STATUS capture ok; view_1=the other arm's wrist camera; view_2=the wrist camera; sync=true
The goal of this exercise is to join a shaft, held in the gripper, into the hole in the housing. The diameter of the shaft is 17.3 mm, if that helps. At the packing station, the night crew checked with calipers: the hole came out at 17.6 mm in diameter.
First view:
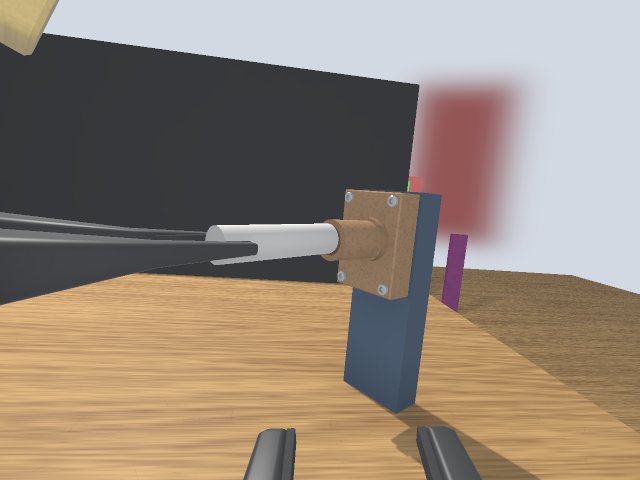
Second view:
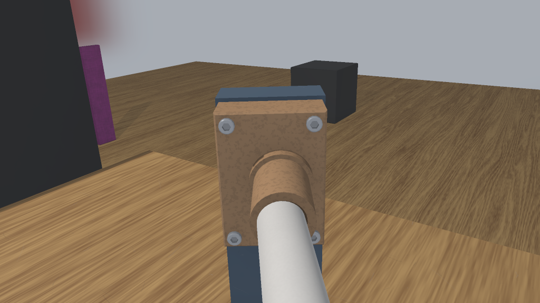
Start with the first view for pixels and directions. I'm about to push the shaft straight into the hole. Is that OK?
Not yet. Tilt the shaft's tail end 4° away from the camera, pivoting on its tip. Move the shaft 1 mm down in the image and 1 mm towards the camera. Then guide it straight in.
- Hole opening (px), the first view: (330, 240)
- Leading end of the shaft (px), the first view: (327, 238)
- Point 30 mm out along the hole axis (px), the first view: (288, 241)
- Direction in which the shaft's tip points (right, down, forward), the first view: [0.70, -0.04, 0.71]
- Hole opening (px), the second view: (283, 222)
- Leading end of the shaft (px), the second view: (281, 222)
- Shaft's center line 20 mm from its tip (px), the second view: (287, 257)
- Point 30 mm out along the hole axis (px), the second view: (285, 276)
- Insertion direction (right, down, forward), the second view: [0.01, -0.36, 0.93]
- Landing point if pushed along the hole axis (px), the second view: (281, 220)
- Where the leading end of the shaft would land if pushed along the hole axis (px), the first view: (329, 238)
